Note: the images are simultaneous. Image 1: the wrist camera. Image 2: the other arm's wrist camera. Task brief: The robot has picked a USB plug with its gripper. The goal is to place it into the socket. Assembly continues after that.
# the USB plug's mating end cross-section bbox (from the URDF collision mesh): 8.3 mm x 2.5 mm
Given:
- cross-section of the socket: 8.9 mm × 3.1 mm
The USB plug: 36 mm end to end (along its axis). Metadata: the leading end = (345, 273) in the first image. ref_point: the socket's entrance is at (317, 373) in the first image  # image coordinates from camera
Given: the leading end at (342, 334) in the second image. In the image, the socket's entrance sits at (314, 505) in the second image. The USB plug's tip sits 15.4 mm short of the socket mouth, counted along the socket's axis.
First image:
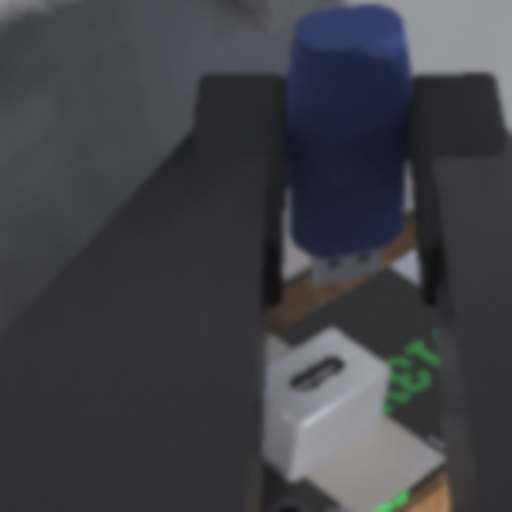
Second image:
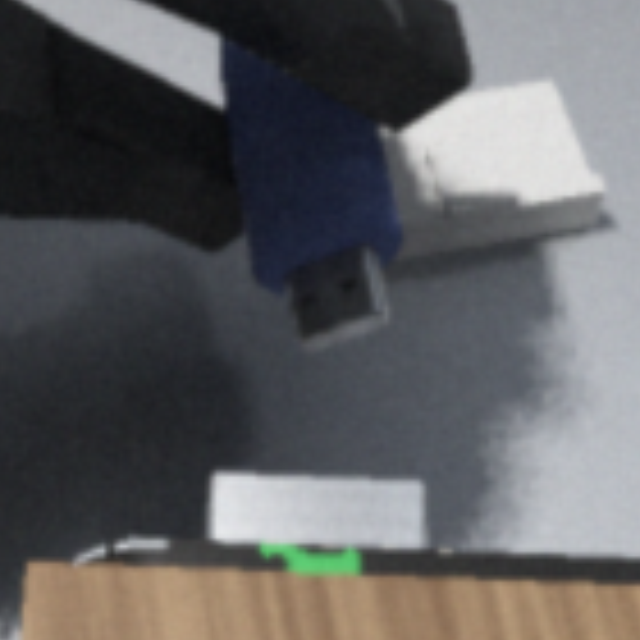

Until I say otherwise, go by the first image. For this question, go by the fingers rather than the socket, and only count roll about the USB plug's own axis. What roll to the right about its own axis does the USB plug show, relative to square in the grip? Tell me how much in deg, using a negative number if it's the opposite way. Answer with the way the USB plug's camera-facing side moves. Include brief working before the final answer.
Across its leading end, its midline runs from (311, 280) to (379, 266)
Square in the fingers, that would run from (310, 273) to (381, 273)
So it's rolled about 16° to the right
Answer: 16

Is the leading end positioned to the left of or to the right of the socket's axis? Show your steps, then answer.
Leading end at (345, 273), socket at (317, 373)
Gap along the axis ≈ 15.4 mm
Pushed straight in, it lands at (330, 367)
Its miss has a component of 11.8 px to the right
Scale that way ≈ 8.24 px/mm
Offset = 11.8 / 8.24 = 1.4 mm
Answer: right

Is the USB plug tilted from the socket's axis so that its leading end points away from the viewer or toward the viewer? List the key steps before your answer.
If it were straight, the USB plug would be seen about 51° from end-on
It's seen about 44° from end-on
Its tail end leans 51 - 44 = 7° toward the viewer, so its leading end points away from the viewer
Answer: away

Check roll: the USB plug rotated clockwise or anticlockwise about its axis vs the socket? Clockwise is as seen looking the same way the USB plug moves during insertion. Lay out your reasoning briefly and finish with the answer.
Across its leading end, its midline runs from (311, 280) to (379, 266)
Matched to the socket, that would run from (320, 291) to (369, 255)
So it's rolled about 30° clockwise
Answer: clockwise

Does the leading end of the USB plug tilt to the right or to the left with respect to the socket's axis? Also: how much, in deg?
6° right

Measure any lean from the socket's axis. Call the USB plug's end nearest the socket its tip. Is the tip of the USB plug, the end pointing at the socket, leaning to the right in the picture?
Yes

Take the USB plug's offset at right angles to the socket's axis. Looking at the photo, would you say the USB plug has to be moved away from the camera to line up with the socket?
No

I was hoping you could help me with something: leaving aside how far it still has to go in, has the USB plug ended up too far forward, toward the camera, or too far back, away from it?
back

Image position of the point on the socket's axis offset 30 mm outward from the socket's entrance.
(347, 178)

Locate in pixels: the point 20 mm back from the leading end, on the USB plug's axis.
(347, 144)

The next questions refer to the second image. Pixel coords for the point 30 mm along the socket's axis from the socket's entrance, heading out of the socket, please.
(318, 188)

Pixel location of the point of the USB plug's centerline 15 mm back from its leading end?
(314, 184)

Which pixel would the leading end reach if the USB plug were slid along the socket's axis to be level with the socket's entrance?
(341, 505)

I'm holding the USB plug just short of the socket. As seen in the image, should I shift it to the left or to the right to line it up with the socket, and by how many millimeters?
To the left, 2.1 mm
